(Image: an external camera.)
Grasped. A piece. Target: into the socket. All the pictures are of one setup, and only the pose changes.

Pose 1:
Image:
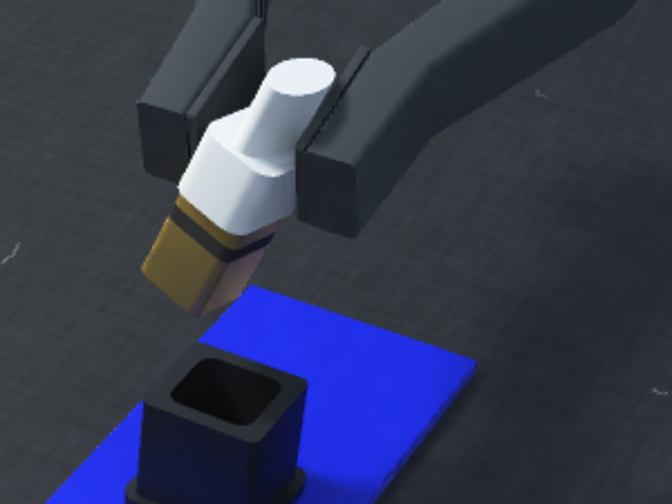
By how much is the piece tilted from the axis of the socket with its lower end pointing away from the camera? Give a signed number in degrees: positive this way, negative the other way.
3
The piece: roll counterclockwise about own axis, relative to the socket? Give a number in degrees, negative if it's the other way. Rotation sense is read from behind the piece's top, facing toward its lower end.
-12
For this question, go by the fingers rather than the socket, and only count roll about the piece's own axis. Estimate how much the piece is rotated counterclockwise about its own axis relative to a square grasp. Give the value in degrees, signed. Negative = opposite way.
-12
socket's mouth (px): (226, 391)
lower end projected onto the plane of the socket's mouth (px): (180, 373)

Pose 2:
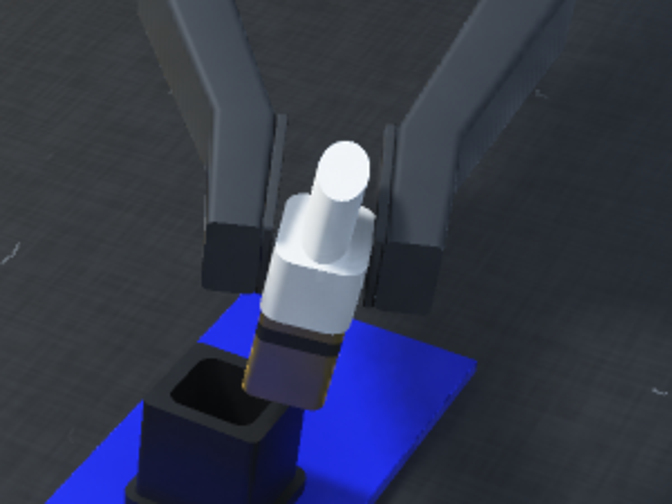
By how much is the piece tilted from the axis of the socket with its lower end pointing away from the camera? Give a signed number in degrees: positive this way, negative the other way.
6
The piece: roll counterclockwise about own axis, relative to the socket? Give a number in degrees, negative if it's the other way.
17
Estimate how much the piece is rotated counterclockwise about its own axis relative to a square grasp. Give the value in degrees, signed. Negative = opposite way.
-4
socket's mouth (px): (226, 391)
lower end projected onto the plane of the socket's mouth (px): (282, 411)

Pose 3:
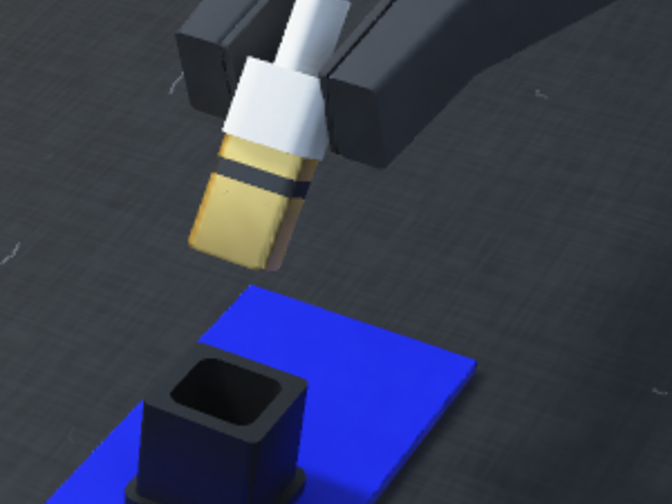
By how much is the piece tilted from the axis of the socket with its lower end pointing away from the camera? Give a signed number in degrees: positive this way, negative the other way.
-28
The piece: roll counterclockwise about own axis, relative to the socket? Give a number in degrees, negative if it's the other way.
6
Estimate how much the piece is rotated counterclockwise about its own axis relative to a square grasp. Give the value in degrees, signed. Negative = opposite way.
16
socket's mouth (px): (226, 391)
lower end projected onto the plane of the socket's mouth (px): (217, 399)

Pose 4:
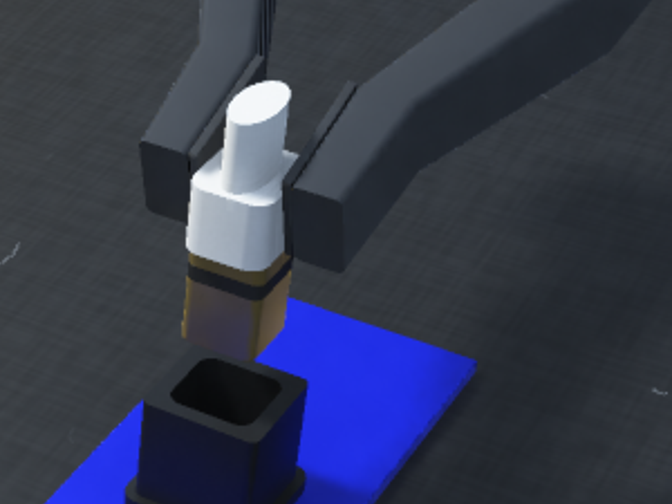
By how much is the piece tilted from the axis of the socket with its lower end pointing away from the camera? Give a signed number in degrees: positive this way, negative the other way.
0
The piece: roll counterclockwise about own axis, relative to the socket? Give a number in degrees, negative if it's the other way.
0
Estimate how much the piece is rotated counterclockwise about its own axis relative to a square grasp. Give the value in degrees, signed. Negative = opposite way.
0
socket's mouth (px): (226, 391)
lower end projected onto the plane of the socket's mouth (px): (226, 391)

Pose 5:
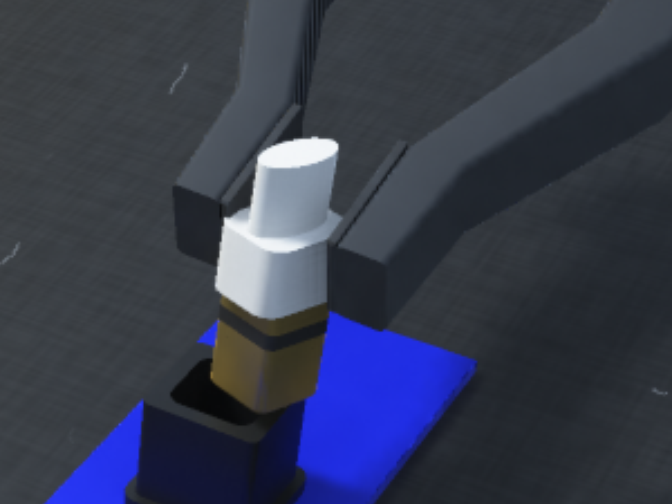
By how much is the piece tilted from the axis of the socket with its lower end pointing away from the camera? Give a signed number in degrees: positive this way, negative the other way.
-4
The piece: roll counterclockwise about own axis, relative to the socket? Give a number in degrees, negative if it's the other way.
-23
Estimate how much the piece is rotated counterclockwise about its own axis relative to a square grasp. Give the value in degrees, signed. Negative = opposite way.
-21
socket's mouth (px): (226, 391)
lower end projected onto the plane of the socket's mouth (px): (260, 401)

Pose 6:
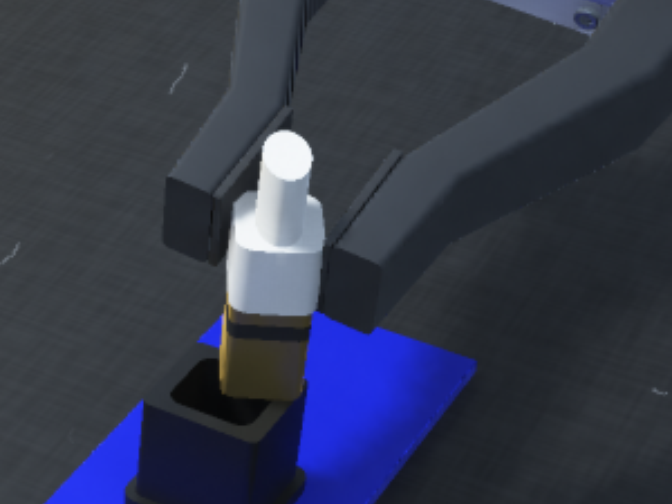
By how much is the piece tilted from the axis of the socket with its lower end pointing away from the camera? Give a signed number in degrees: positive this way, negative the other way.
0
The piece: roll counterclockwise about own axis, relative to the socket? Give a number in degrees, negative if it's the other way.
28
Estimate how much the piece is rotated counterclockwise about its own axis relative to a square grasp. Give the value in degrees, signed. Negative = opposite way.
29
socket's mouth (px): (226, 391)
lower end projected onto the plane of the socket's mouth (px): (259, 377)

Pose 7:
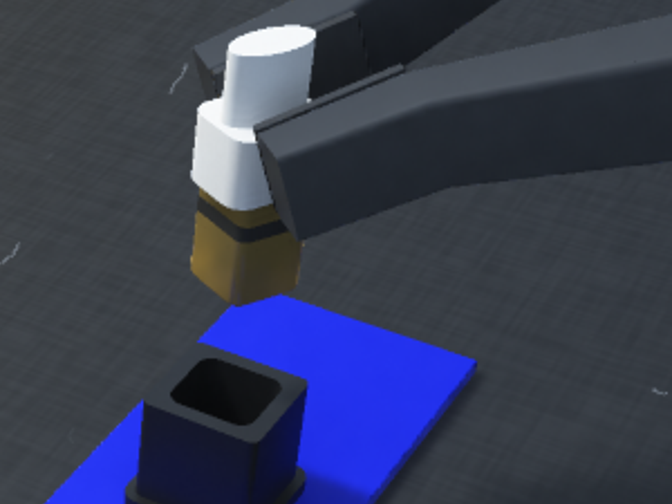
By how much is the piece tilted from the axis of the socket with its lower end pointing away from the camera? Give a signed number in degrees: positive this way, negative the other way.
-1
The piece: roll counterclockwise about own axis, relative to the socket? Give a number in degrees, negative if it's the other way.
-29
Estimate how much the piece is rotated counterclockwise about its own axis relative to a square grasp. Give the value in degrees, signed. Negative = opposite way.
14
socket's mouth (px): (226, 391)
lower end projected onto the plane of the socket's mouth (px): (231, 385)

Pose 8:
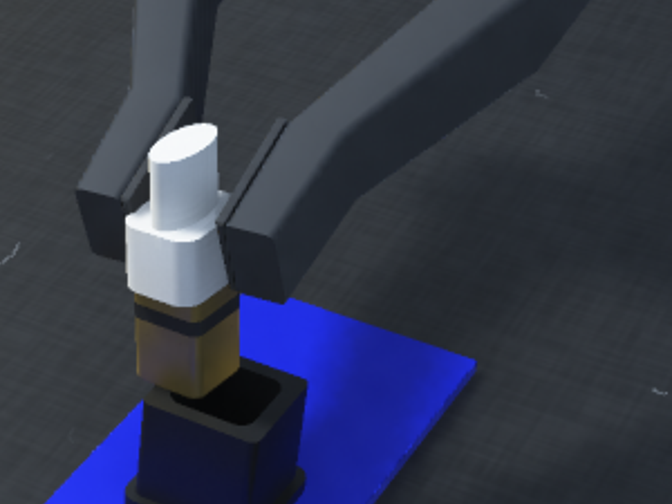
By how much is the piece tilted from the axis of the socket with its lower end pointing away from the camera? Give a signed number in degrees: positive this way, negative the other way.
-3
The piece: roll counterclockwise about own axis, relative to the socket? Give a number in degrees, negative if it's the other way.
-9
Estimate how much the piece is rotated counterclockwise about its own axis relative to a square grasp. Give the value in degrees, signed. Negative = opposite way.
-8
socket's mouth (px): (226, 391)
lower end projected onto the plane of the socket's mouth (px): (188, 376)
